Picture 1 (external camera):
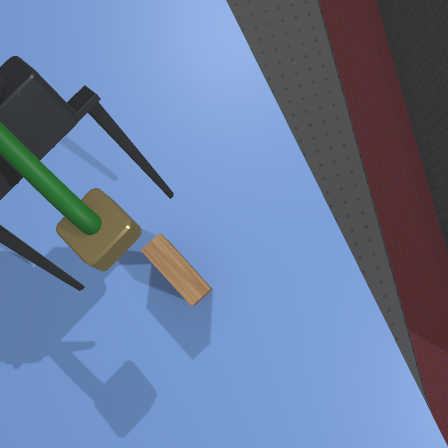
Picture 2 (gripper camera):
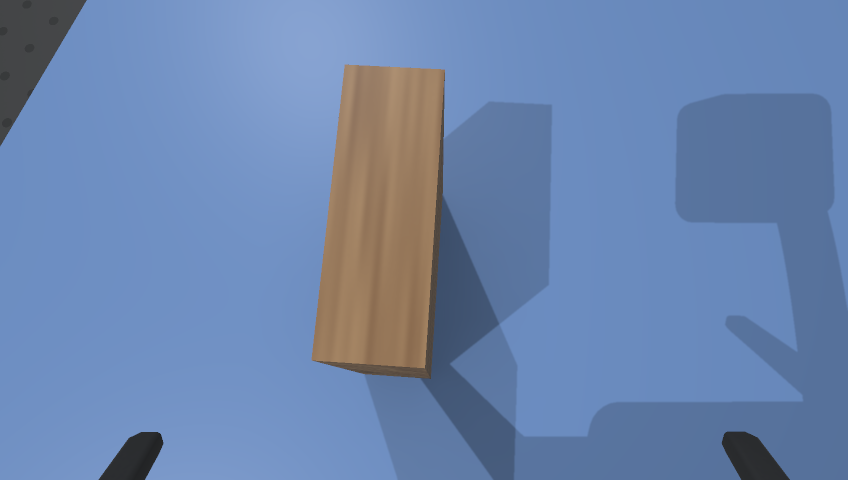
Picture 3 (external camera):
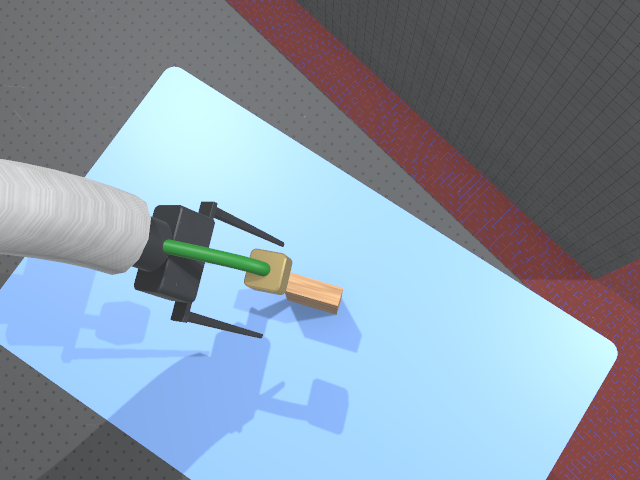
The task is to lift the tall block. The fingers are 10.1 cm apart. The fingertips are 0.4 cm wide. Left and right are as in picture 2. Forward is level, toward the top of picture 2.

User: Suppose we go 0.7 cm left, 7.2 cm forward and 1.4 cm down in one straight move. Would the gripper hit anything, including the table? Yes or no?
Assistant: No
